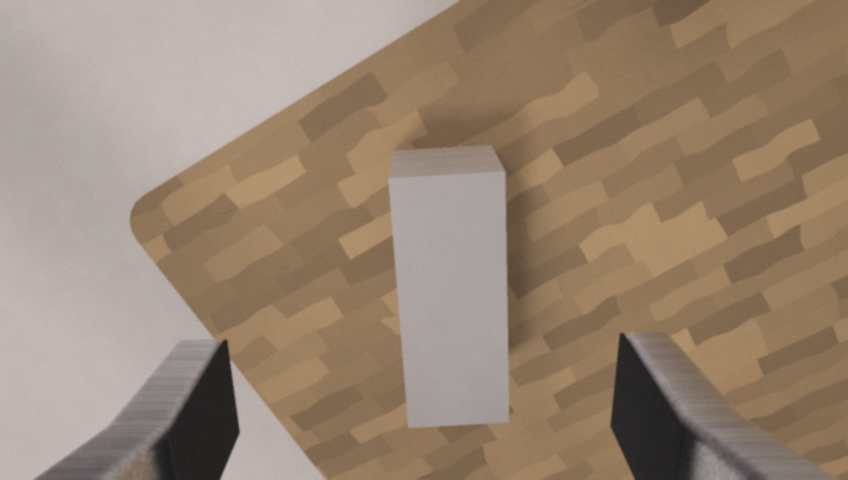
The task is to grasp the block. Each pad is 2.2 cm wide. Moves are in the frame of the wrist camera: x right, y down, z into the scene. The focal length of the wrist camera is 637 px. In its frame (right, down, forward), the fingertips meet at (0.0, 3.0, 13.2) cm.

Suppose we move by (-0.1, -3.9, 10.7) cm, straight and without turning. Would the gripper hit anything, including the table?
No

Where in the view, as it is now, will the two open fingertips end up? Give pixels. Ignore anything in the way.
(316, 217) and (526, 213)

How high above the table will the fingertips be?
6.2 cm

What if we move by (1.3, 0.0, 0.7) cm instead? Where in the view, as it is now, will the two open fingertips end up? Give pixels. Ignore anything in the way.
(301, 379) and (662, 373)
